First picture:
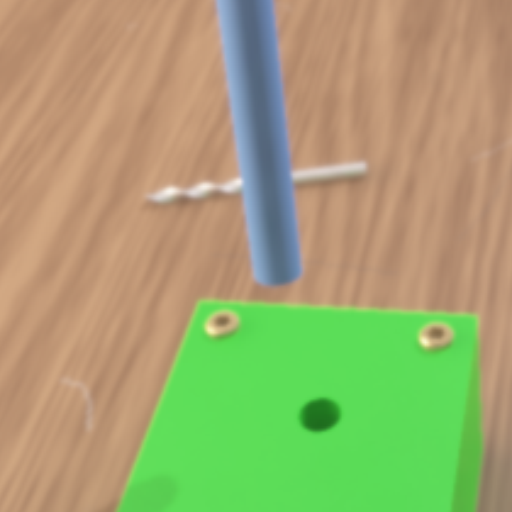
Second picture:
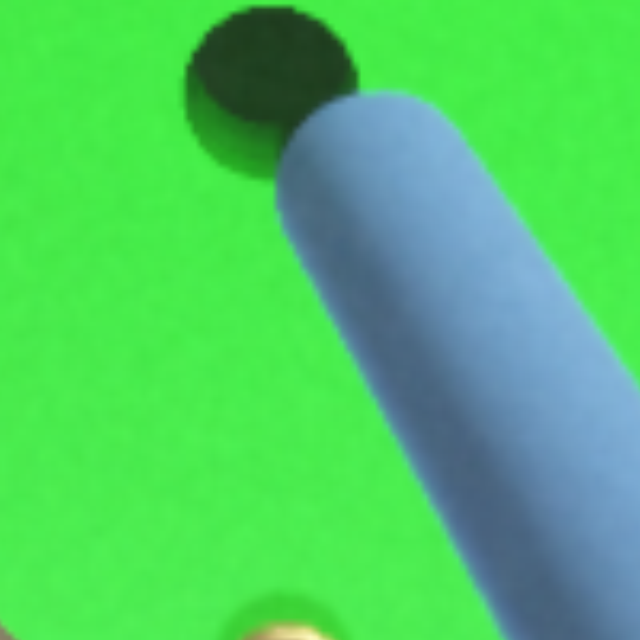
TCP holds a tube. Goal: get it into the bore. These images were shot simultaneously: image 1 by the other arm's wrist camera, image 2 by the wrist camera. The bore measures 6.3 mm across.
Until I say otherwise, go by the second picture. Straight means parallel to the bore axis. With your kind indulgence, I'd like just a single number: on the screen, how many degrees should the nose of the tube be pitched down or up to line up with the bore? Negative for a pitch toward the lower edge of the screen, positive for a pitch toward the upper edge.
-10°
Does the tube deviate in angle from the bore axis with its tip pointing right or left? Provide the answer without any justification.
left
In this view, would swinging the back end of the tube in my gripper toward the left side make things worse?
No
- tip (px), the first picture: (278, 273)
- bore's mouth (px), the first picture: (320, 414)
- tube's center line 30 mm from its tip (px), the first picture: (249, 38)
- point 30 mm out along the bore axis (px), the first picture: (286, 259)
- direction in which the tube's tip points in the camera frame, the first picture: [0.04, 0.84, 0.54]
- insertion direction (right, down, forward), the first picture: [0.07, 0.69, 0.72]
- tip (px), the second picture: (374, 188)
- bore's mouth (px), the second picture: (271, 93)
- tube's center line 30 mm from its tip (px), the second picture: (610, 567)
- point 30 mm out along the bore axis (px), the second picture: (268, 213)
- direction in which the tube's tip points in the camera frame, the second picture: [-0.12, -0.22, 0.97]
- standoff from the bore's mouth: 25.4 mm
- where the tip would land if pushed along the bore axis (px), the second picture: (360, 90)
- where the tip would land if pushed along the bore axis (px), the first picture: (307, 402)
